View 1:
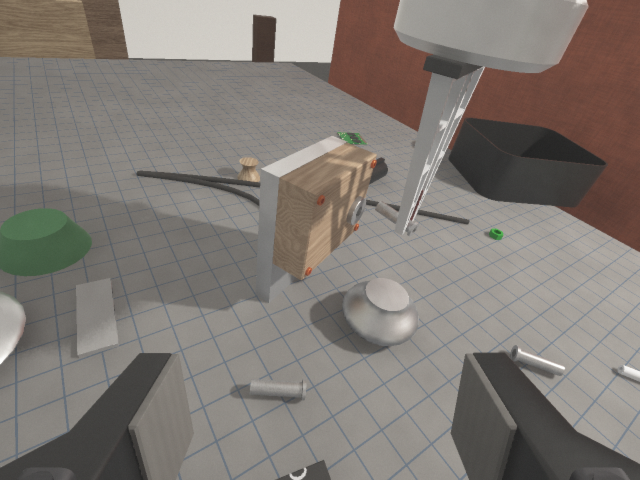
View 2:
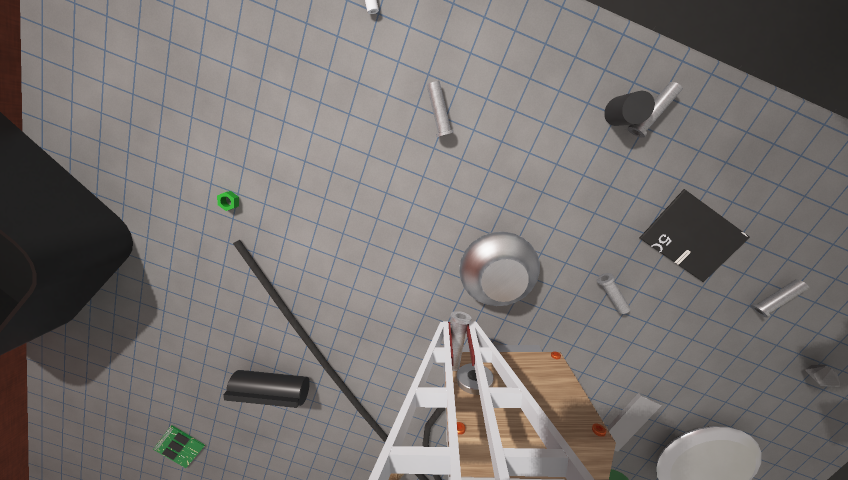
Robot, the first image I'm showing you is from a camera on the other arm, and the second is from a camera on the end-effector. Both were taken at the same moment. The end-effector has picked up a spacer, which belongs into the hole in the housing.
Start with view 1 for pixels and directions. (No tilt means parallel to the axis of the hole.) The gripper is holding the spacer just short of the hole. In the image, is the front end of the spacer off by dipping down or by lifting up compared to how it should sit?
up
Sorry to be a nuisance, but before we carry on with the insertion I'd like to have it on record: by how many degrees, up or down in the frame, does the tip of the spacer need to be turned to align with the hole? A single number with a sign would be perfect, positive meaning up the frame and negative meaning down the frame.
-9°
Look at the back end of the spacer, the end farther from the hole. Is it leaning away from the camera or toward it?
Toward it
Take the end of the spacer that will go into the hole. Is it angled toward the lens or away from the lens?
Away from the lens
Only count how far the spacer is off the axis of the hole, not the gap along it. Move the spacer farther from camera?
No
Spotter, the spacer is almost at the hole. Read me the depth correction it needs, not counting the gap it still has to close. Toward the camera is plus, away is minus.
+10.4 mm
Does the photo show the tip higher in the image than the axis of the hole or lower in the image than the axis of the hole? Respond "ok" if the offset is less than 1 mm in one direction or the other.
higher
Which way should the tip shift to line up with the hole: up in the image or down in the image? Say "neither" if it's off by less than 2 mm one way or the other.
down
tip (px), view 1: (378, 205)
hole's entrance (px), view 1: (359, 211)
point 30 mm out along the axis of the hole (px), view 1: (394, 228)
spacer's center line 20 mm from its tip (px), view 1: (399, 220)
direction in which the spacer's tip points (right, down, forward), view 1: [-0.71, -0.57, 0.41]
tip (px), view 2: (451, 366)
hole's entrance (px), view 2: (475, 375)
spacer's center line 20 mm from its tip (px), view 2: (457, 336)
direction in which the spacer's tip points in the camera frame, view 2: [-0.13, 0.97, 0.22]
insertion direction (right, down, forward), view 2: [0.04, 0.96, 0.29]
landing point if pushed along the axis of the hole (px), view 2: (452, 379)
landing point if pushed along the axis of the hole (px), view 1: (368, 201)
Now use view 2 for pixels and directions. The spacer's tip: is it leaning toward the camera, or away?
toward
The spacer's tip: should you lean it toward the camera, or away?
away
